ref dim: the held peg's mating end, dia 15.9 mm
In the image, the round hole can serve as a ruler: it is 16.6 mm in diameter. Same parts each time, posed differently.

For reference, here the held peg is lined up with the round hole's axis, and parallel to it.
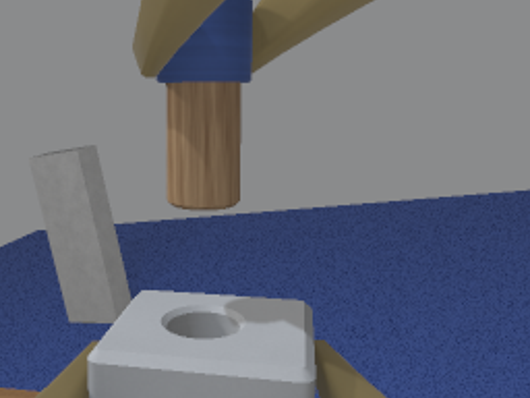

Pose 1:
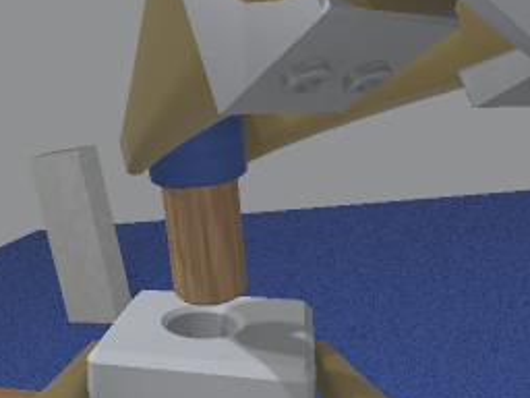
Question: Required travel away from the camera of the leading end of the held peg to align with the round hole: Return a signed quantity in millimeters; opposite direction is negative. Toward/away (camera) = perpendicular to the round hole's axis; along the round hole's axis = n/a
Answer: 3.4
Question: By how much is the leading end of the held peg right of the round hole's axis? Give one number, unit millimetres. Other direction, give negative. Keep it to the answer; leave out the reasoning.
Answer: 1.8
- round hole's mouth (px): (203, 320)
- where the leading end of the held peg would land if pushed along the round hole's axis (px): (211, 327)

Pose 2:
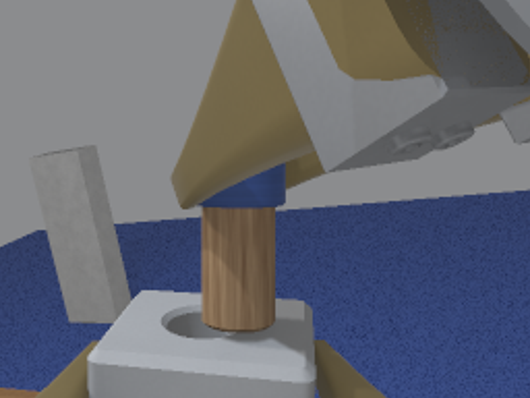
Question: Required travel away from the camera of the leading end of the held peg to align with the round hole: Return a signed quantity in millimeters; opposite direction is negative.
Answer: 3.7
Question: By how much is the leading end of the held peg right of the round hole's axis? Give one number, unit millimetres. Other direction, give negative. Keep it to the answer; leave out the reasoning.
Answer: 7.8
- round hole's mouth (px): (203, 320)
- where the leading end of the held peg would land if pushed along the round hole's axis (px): (238, 328)

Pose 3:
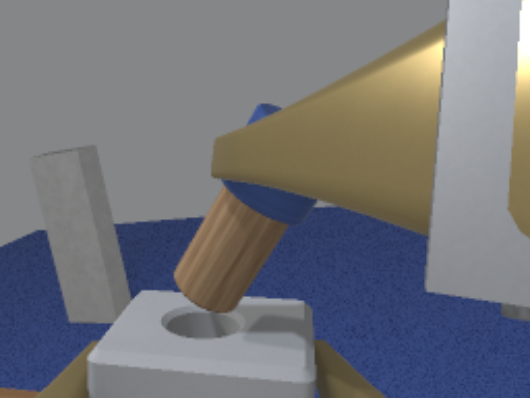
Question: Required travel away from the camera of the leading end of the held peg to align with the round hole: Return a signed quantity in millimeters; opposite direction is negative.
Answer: -0.1
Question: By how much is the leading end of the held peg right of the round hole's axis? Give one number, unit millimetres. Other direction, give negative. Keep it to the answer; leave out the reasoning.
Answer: 0.1
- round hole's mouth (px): (203, 320)
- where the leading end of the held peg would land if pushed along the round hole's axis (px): (203, 320)

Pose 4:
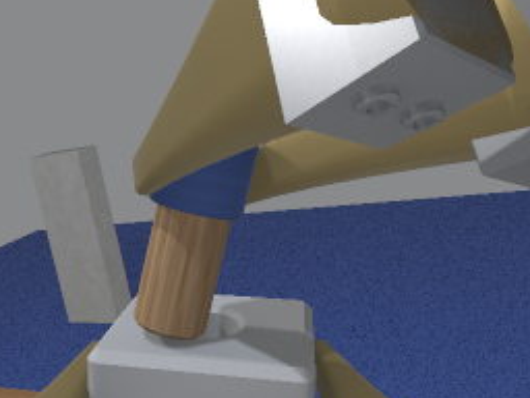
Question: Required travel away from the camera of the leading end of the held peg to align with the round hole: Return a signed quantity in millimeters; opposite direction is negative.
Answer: 7.0
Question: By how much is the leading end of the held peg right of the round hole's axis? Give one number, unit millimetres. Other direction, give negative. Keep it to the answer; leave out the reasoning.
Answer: -7.6
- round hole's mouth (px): (203, 320)
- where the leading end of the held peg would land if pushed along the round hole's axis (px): (168, 333)

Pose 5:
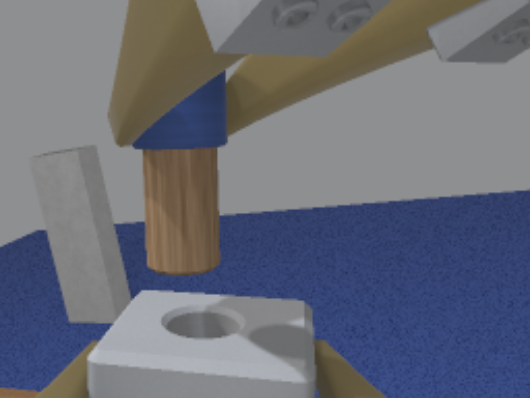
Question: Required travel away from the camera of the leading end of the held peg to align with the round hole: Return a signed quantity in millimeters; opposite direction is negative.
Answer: 3.1
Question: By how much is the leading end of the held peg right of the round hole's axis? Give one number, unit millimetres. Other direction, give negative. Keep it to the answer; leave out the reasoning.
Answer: -4.3
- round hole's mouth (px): (203, 320)
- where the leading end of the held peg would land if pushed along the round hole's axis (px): (183, 326)

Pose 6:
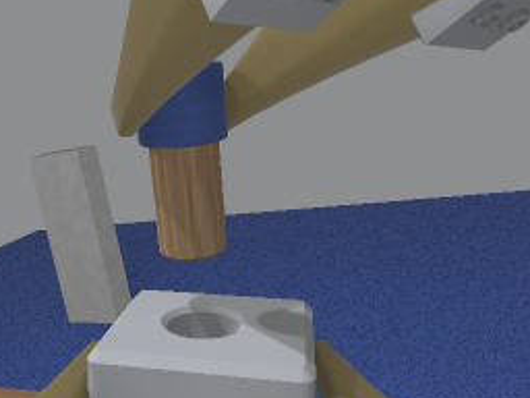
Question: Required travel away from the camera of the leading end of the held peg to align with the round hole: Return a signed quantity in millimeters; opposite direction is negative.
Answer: -7.0
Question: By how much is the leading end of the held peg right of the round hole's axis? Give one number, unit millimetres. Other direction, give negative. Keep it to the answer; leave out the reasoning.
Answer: -2.2
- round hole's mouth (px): (203, 320)
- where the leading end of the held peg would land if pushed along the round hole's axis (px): (193, 308)

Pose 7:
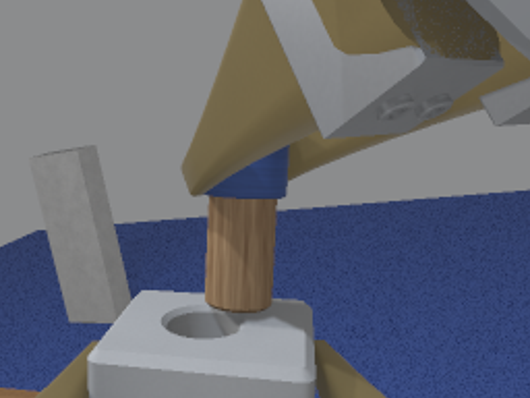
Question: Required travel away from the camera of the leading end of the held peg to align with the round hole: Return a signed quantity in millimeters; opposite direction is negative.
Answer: -7.0
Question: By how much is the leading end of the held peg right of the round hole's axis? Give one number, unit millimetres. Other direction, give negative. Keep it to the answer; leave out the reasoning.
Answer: 8.0
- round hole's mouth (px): (203, 320)
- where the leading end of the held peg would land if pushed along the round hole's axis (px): (237, 309)
